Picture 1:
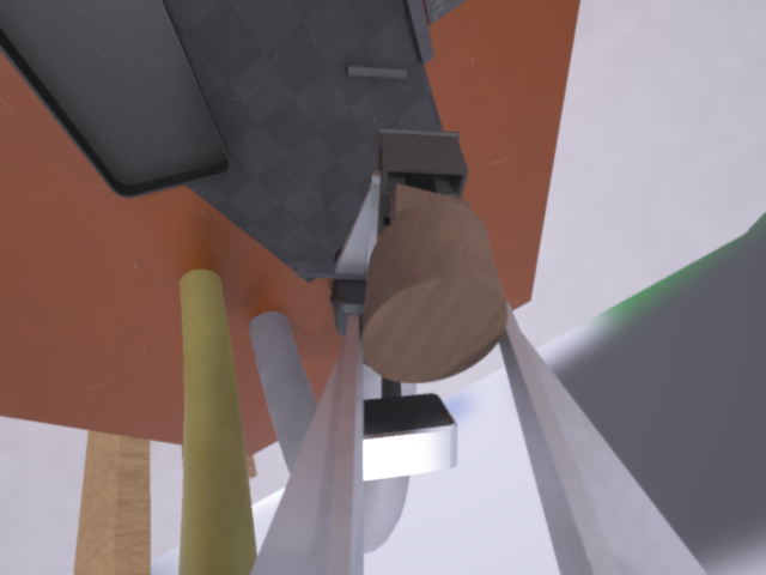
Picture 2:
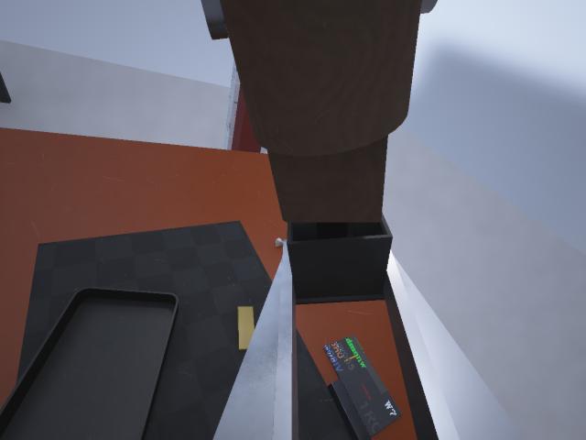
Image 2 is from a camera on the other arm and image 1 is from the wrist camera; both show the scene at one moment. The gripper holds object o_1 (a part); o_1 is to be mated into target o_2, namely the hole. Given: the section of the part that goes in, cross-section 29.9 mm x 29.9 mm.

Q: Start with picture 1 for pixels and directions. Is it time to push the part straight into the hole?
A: Not yet. Swing the part's tail end 2 degrees to the right, pivoting on its tip. Roll it 11 degrees anticlockwise, as seen from its tail end. Move the part 0.6 mm to the right and 2.1 mm nearer to the camera. Then push it straight in.

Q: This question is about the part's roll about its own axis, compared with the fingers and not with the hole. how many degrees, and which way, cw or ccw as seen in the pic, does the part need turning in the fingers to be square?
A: 20° ccw

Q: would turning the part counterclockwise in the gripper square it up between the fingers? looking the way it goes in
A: yes
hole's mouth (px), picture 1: (419, 206)
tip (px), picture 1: (420, 221)
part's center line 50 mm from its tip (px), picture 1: (427, 314)
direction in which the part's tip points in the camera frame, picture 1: [0.02, -0.76, 0.65]
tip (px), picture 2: (333, 197)
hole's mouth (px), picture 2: (333, 210)
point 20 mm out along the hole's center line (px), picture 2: (332, 160)
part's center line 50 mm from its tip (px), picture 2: (322, 13)
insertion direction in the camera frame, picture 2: [0.11, 0.77, 0.63]
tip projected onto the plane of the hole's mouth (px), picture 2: (333, 213)
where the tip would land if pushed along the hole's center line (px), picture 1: (419, 211)
